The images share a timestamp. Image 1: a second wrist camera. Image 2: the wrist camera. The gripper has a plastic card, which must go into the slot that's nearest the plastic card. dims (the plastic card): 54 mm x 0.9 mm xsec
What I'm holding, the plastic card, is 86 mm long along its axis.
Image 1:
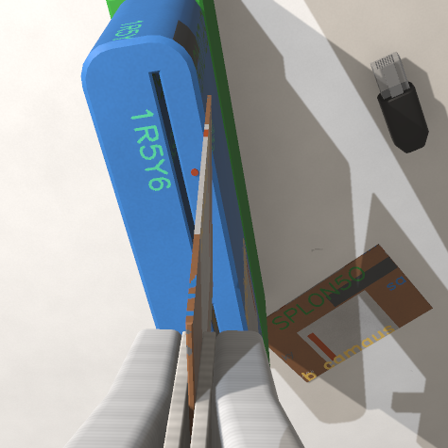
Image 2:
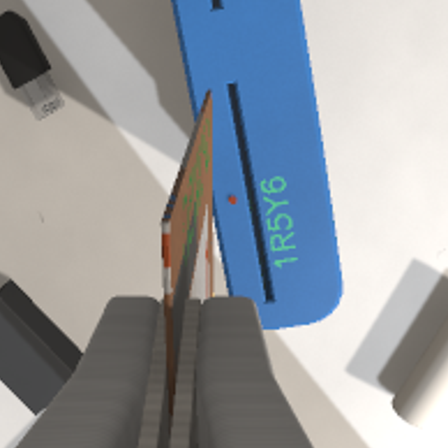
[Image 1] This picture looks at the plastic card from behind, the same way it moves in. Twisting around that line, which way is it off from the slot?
Clockwise.
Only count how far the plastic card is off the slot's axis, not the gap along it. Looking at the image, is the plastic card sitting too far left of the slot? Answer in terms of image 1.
No
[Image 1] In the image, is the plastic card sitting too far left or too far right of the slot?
Right
